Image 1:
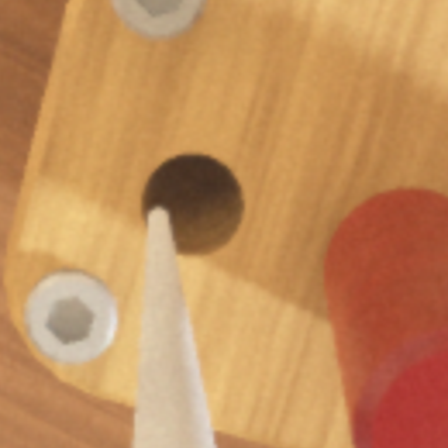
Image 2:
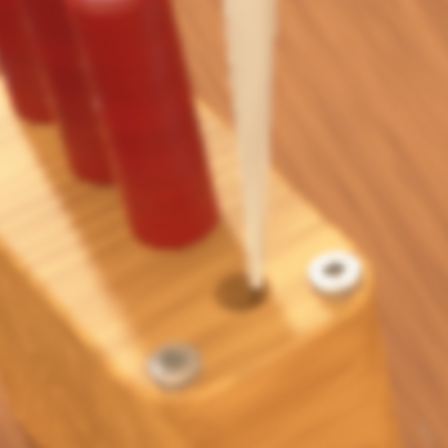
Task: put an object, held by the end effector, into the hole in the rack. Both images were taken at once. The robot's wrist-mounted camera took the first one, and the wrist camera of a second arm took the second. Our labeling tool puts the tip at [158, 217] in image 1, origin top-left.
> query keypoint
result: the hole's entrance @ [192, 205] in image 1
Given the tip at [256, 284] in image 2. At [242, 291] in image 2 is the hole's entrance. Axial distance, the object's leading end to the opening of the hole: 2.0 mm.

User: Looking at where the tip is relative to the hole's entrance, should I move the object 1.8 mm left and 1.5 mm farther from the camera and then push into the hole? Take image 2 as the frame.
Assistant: Not yet. Tilt the object's back end 10 degrees left and 12 degrees closer to the camera, pivoting on its tip. Then make that move, and push it straight in.
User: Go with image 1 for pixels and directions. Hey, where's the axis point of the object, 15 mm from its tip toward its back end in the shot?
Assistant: [166, 332]
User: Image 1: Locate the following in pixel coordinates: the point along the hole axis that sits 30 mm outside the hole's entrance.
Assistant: [189, 321]
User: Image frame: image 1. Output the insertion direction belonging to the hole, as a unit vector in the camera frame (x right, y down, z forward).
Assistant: [0.00, -0.46, 0.89]
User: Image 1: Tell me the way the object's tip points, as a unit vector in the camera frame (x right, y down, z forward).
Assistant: [-0.05, -0.67, 0.74]
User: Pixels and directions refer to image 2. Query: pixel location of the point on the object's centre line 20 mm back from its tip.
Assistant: [252, 130]
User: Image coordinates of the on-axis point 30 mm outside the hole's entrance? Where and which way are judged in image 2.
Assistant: [197, 93]
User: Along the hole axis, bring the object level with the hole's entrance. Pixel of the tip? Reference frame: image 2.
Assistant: [259, 296]
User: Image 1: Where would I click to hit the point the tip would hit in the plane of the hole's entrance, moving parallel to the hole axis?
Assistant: [158, 211]
